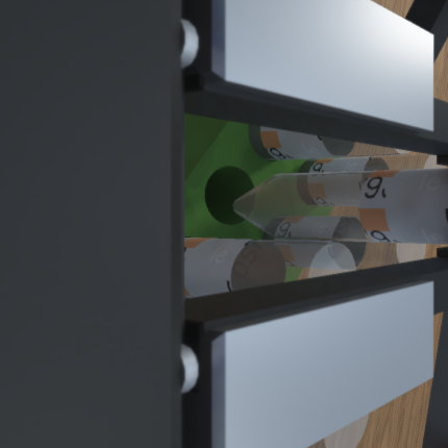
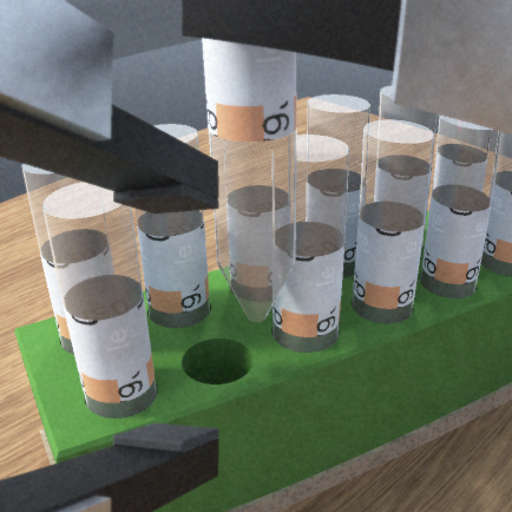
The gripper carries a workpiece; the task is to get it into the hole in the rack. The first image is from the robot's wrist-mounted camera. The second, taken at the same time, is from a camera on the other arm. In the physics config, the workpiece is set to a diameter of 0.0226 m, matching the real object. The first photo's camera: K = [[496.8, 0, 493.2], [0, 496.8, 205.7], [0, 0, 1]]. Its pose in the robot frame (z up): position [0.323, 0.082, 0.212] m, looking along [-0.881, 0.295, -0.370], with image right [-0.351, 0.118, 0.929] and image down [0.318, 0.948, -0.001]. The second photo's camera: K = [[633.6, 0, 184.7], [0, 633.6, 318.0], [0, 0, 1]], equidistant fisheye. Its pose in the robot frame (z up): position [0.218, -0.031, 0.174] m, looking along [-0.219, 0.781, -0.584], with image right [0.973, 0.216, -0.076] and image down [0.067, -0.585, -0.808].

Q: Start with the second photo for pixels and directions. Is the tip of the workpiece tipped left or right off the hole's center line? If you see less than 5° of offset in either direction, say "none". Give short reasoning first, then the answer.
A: Tip at [257, 316]
50 mm back along its center line: [253, 163]
If it were straight, that would be at [253, 163]
The difference has a component of 0.0 px left
At about 3.78 px/mm, that's 0.0 / 3.78 = 0.0 mm
Its back end leans asin(0.0 / 50) = 0° that way
=> none

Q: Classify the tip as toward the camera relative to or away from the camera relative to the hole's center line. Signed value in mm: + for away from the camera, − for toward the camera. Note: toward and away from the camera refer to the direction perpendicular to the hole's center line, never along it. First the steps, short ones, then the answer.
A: The second photo: tip at [257, 316], hole at [217, 360]
The first photo: tip at [239, 206], hole at [231, 195]
Let g be the gap along the axis, d the offset away from the second photo's camera, and s the offset to the right in the second photo
s ≈ 12.9 mm
In the second photo it looks 12.6 mm out along the axis: 0.77 g + 0.64 d - 0.03 s = 12.6
In the first photo it looks 4.0 mm across the axis (down is positive): 0.89 d + 0.45 s = 4.0
Solving: g = 18.6 mm, d = -2.0 mm
=> -2.0
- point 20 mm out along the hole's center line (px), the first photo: [269, 194]
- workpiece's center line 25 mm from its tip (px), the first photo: [293, 206]
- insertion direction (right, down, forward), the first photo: [-0.93, 0.00, 0.37]
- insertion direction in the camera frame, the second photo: [0.08, 0.81, 0.58]
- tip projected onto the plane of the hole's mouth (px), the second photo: [257, 363]
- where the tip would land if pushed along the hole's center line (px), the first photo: [203, 206]
